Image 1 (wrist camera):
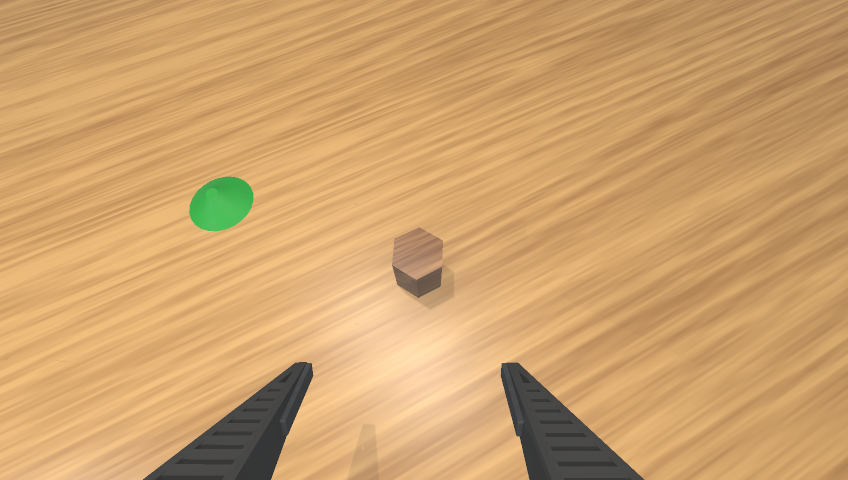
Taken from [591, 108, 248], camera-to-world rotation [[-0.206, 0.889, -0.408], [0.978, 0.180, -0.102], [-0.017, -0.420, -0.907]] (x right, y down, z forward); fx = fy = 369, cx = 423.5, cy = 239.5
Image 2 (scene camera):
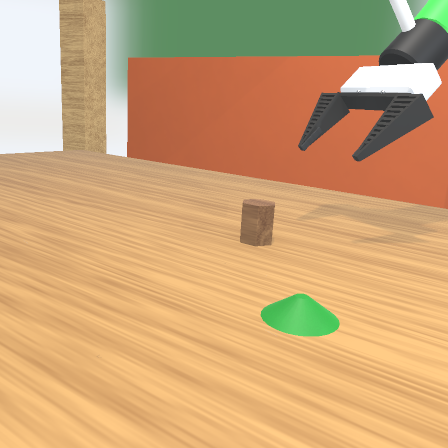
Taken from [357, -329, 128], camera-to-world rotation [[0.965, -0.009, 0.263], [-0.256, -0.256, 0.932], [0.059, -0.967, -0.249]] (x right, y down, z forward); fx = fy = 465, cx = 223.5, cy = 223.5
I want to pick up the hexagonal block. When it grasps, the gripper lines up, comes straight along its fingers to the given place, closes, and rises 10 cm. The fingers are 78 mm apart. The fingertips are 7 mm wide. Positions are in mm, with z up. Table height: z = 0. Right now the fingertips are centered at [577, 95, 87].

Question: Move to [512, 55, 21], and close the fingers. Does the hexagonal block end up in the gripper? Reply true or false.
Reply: false

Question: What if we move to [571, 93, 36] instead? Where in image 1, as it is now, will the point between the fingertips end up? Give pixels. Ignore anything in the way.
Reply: [411, 364]

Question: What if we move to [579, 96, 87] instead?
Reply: [407, 372]

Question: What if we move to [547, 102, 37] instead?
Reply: [436, 325]

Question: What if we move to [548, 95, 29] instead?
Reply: [423, 327]
